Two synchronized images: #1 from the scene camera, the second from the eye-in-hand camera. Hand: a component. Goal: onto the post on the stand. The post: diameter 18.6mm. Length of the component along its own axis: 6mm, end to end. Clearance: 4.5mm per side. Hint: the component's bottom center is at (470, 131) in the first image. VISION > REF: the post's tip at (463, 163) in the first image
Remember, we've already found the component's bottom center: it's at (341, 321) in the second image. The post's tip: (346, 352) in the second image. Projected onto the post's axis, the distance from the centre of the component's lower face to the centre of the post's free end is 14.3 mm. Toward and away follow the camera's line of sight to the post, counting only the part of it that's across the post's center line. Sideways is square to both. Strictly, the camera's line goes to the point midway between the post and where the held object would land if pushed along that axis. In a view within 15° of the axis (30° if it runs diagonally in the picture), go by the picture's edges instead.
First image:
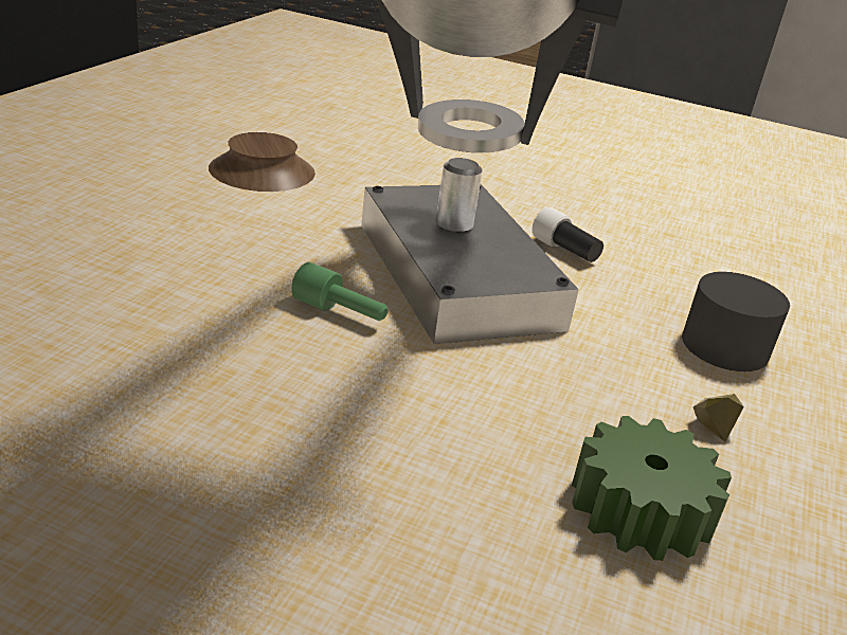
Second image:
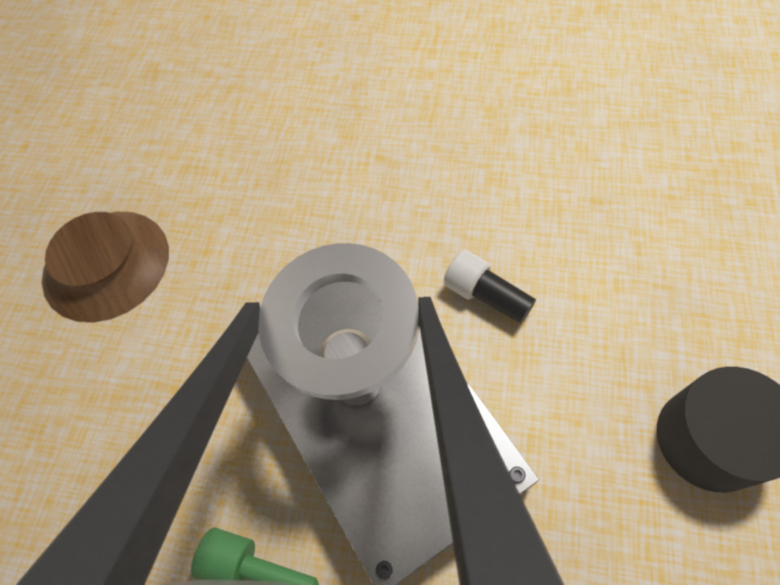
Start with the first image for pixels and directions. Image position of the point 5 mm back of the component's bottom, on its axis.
(471, 121)
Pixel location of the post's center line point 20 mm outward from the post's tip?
(469, 122)
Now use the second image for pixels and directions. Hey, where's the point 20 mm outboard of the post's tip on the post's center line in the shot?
(337, 328)
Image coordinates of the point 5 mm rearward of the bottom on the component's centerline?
(338, 316)
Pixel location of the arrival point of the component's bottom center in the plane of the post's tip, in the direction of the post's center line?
(347, 339)
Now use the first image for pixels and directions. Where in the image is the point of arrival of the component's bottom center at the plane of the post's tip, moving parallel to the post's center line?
(465, 160)
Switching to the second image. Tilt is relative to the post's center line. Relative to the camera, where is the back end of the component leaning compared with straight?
Toward the camera
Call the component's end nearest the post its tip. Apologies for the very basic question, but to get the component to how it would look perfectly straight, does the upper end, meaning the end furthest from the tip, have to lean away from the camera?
Yes
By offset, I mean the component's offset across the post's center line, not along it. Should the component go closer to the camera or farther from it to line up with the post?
Closer
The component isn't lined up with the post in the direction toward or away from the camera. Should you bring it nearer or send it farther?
Nearer
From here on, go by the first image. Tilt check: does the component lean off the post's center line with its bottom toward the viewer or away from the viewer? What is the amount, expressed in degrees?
away, 3 degrees
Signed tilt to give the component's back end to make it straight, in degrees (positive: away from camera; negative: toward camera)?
+3°
